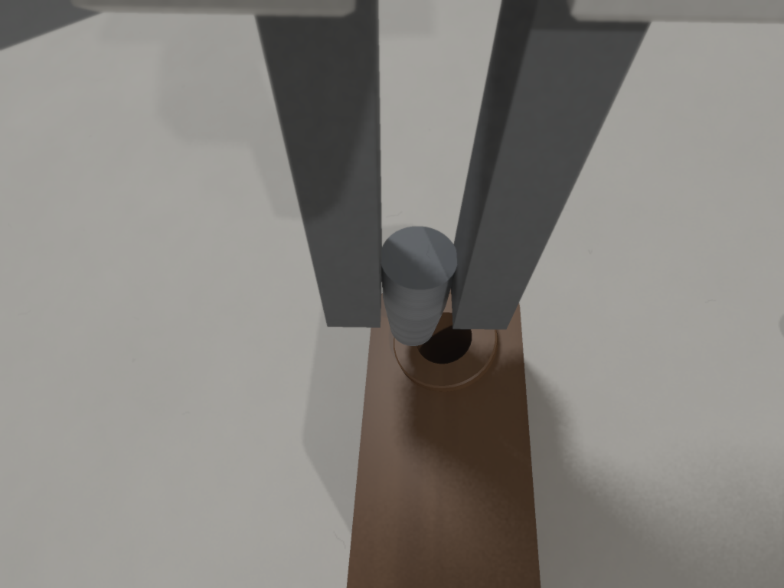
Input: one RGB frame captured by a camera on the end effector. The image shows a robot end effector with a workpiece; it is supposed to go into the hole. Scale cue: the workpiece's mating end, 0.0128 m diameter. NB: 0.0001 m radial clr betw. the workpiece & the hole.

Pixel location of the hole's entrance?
[443, 337]

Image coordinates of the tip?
[412, 325]

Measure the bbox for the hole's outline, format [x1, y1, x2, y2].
[415, 312, 471, 363]

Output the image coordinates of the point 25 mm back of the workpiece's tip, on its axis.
[418, 262]

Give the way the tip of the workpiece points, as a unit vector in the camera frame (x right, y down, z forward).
[-0.01, 0.50, 0.86]

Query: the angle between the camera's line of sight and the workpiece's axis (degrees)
27°

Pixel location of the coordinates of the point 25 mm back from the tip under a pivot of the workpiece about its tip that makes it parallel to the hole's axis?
[381, 264]

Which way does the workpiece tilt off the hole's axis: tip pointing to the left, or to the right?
Left

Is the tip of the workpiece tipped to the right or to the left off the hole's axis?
Left

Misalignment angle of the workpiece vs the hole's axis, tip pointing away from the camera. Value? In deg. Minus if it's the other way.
5

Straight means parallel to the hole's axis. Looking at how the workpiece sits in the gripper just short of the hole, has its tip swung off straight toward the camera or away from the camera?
Its tip has swung 5° away from the camera.

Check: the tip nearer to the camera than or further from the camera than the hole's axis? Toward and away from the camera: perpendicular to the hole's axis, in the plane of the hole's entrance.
Further

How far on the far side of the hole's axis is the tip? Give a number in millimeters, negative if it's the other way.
2.2
